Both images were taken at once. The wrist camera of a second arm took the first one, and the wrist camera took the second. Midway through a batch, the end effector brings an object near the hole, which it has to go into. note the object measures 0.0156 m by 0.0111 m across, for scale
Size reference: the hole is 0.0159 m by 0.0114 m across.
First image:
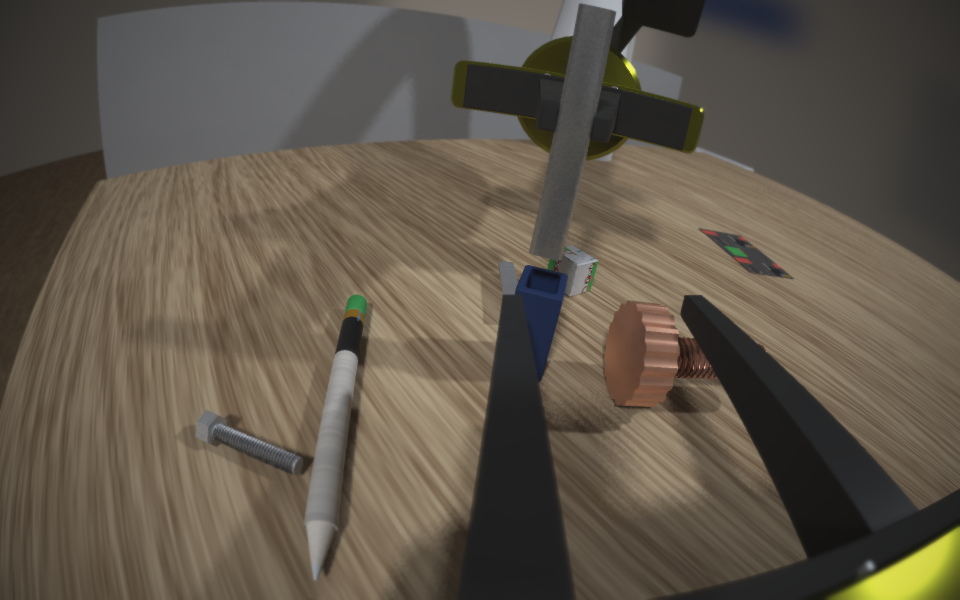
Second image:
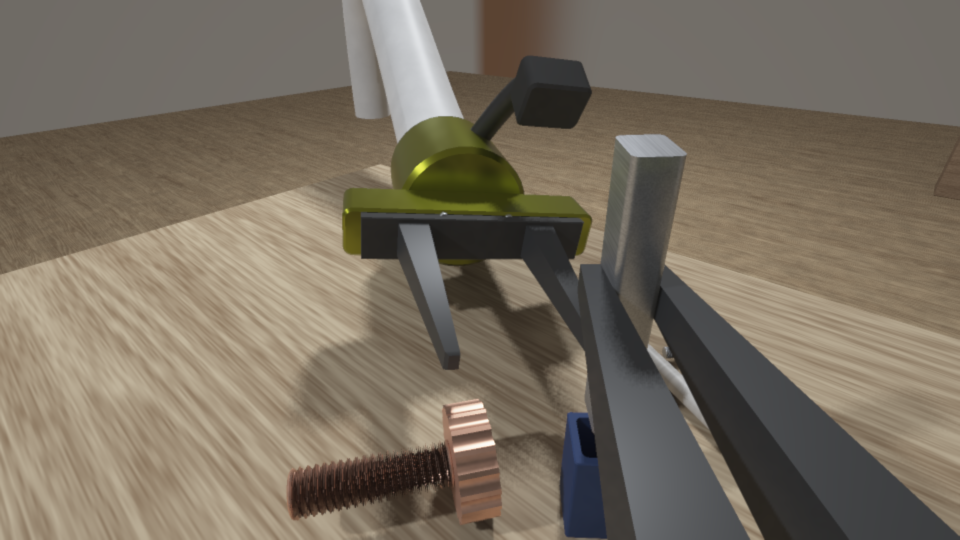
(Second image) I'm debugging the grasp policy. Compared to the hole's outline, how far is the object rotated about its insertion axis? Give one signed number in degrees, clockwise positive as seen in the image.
-3°
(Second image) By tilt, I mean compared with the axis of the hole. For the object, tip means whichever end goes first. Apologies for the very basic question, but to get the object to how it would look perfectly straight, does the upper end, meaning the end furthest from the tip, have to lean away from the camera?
Yes
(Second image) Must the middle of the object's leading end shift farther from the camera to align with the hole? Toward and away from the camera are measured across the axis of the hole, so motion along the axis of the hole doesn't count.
yes
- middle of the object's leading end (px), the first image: (546, 249)
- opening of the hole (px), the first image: (543, 280)
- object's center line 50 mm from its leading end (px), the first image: (578, 105)
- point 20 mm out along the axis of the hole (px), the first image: (554, 228)
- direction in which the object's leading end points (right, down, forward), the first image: [-0.15, 0.86, 0.49]
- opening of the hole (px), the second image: (597, 436)
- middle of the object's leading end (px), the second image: (606, 414)
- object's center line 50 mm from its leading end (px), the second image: (629, 271)
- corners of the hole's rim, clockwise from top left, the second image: (575, 417), (610, 418), (620, 458), (582, 457)
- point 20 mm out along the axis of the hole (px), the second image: (604, 389)
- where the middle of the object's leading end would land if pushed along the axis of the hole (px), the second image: (602, 440)
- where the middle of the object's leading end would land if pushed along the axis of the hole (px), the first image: (540, 278)
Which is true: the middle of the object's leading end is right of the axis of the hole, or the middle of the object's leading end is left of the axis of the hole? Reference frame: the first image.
left
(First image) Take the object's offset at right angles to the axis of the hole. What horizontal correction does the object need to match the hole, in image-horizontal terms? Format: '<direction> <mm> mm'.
right 1.3 mm
